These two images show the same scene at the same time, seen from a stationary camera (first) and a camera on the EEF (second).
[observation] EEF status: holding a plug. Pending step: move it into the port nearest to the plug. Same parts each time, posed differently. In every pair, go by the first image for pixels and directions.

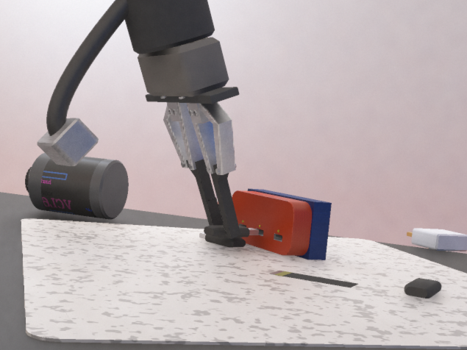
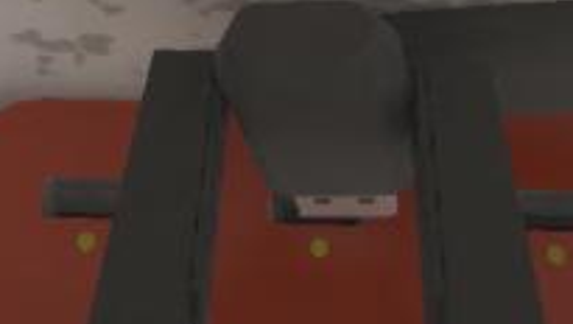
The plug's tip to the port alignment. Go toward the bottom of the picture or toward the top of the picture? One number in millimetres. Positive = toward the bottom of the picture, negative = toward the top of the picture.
1
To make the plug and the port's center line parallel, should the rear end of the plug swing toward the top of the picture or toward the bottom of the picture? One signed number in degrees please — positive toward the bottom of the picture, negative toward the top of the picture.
-1
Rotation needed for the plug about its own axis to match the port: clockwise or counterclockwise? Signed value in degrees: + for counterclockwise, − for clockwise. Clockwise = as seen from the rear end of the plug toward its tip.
0
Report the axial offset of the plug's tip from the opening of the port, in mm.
3

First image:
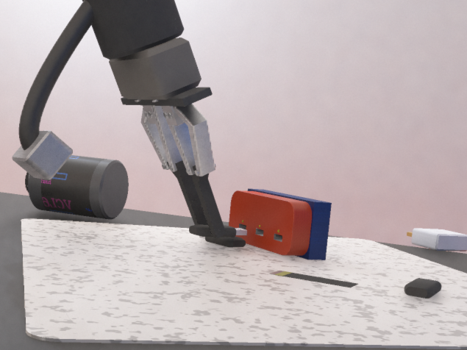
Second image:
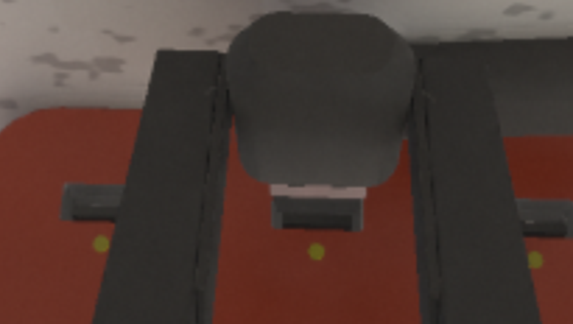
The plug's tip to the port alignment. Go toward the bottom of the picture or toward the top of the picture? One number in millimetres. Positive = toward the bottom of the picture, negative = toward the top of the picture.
0
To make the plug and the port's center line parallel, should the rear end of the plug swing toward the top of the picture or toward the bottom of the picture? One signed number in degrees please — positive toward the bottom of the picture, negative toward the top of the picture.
0
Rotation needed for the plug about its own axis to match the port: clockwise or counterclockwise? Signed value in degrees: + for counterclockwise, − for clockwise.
0
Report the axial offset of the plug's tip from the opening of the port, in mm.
16

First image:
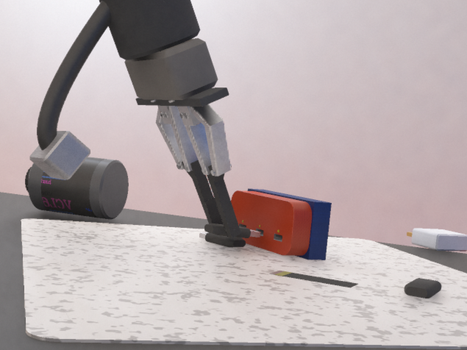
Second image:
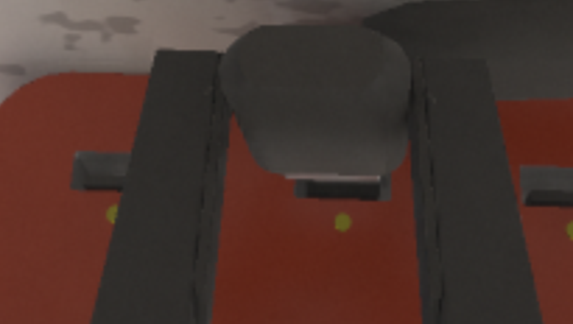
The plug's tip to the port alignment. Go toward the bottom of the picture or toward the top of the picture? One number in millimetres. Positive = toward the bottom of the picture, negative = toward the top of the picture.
-1
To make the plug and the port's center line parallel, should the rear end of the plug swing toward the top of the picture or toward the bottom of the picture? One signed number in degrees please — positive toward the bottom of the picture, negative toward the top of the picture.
4
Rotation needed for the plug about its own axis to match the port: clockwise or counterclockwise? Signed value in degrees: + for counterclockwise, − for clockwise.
0
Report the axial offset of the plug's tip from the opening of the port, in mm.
4

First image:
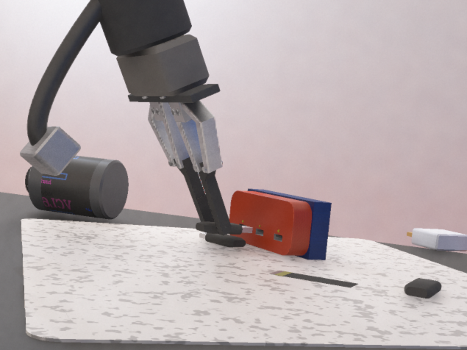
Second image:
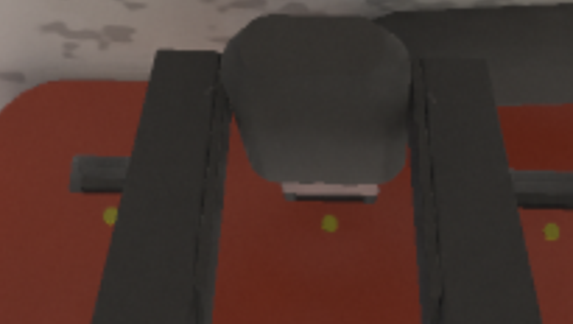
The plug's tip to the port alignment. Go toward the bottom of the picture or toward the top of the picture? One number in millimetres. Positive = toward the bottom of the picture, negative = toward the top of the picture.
2
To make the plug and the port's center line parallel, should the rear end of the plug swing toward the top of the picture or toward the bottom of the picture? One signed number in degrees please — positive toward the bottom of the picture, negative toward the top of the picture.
1
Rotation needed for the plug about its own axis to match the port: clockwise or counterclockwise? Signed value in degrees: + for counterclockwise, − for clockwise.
0
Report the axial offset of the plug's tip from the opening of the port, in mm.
11

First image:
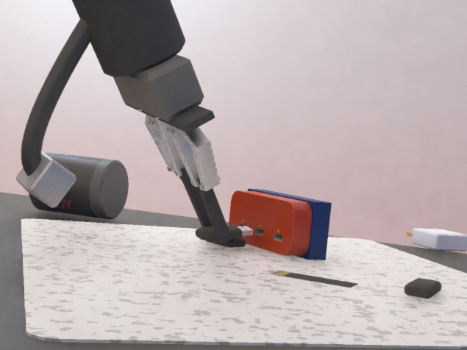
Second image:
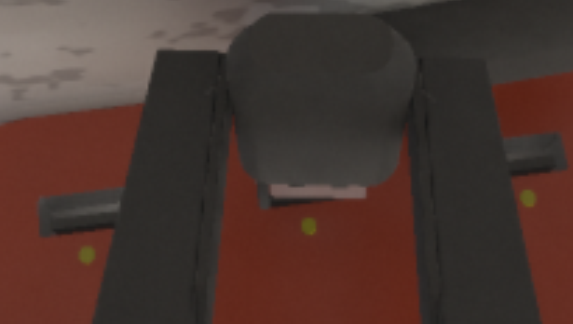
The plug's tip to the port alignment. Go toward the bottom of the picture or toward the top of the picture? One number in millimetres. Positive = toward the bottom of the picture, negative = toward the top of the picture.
1
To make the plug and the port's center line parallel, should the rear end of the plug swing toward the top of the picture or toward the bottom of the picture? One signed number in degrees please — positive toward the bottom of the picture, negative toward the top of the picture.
-5
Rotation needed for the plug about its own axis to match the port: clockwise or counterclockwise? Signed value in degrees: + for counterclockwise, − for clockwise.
8
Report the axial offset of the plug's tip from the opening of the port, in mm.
9

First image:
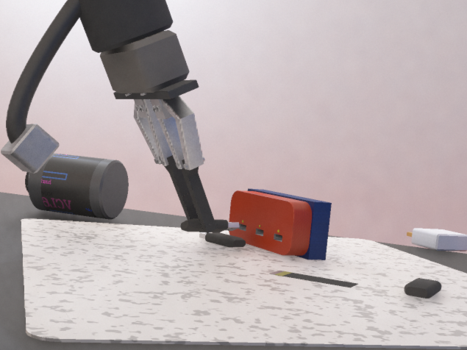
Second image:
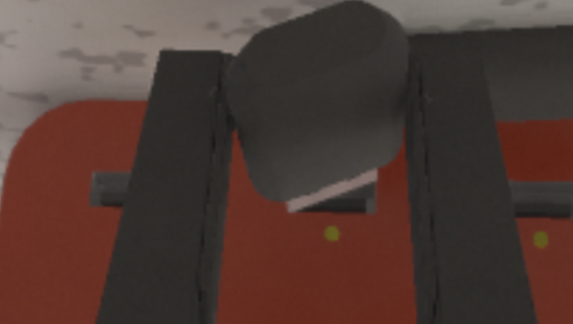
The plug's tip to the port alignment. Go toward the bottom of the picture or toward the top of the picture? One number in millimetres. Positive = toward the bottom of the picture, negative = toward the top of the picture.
4
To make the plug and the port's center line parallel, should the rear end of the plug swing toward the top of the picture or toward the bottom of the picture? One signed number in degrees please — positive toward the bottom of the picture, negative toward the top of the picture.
0
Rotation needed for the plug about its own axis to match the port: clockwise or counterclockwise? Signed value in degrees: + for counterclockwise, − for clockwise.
-21
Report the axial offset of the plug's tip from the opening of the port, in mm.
24
